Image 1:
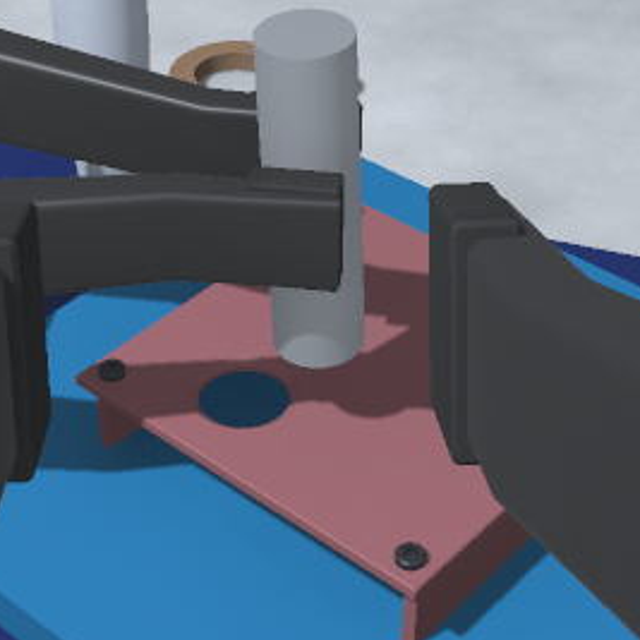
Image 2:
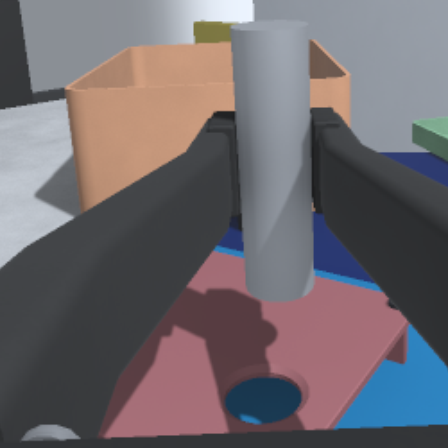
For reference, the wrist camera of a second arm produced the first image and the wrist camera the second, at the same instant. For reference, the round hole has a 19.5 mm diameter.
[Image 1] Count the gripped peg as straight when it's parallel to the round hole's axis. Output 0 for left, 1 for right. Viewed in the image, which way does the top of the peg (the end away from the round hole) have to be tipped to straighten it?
1

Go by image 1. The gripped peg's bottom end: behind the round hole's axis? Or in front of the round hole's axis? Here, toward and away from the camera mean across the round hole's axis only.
in front

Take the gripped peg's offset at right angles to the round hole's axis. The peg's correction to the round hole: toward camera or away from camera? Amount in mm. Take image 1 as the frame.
Away from camera, 8 mm.
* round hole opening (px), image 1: [244, 391]
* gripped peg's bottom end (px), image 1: [318, 338]
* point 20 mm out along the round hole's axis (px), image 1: [242, 317]
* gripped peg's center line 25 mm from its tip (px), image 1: [314, 235]
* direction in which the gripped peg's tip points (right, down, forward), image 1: [0.07, 0.80, 0.60]
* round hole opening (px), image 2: [263, 391]
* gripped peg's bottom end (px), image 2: [280, 283]
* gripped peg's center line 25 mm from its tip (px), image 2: [276, 196]
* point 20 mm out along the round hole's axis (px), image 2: [259, 320]
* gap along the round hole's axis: 21 mm
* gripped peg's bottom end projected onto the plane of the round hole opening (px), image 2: [282, 352]
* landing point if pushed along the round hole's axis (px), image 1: [318, 417]
